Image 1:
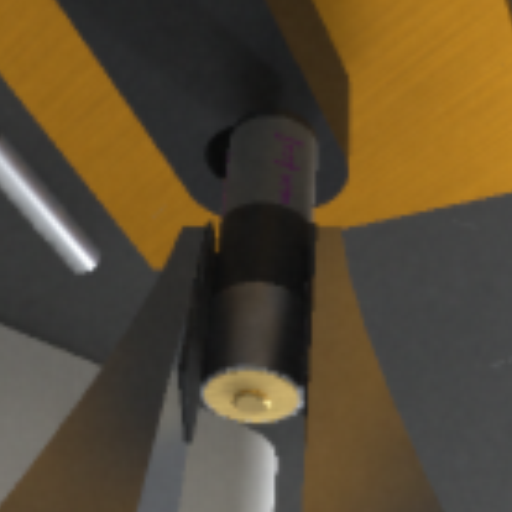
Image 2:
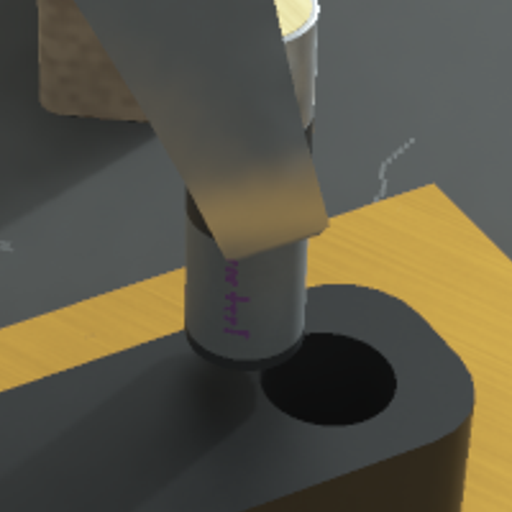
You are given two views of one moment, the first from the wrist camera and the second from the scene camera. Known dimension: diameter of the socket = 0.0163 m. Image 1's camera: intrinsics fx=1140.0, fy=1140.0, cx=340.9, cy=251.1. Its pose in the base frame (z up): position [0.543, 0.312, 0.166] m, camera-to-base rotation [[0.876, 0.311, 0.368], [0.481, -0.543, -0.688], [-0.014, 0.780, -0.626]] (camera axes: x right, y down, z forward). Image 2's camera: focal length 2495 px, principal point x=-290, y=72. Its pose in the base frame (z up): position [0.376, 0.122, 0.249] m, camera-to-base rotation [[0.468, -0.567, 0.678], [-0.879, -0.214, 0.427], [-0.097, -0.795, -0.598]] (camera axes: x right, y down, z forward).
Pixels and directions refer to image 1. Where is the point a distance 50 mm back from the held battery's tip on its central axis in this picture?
x=251, y=397
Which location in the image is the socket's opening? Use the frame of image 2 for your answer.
x=327, y=378
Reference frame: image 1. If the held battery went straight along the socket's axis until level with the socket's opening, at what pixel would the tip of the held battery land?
x=275, y=118
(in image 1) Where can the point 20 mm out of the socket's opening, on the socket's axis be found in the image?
x=243, y=247
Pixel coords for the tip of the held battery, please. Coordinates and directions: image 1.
x=274, y=138
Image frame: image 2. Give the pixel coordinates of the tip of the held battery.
x=244, y=332
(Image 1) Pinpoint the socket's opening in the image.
x=251, y=157
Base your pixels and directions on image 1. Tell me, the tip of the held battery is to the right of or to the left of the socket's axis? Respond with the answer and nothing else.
Right
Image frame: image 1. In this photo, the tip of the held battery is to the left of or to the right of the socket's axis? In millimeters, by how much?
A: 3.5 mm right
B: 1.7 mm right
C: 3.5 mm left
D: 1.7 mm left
A
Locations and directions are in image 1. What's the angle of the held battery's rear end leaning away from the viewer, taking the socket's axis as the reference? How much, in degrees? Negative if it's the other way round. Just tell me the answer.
-1
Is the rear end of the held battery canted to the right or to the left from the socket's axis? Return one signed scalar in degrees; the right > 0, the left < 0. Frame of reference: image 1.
-1
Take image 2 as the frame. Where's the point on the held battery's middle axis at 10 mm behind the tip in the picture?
x=245, y=272
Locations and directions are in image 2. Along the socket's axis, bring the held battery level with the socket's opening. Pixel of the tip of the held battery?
x=242, y=358
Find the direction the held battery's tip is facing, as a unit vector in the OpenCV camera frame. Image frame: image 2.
[0.11, 0.79, 0.61]
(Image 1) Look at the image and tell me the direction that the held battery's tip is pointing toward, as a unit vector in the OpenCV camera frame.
[0.03, -0.77, 0.64]
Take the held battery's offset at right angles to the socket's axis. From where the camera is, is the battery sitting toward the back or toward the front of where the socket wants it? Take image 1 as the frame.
front
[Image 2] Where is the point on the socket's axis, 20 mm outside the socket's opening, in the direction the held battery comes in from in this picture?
x=336, y=255
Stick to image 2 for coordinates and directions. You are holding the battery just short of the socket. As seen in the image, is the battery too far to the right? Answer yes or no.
No
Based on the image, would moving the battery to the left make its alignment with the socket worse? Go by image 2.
Yes
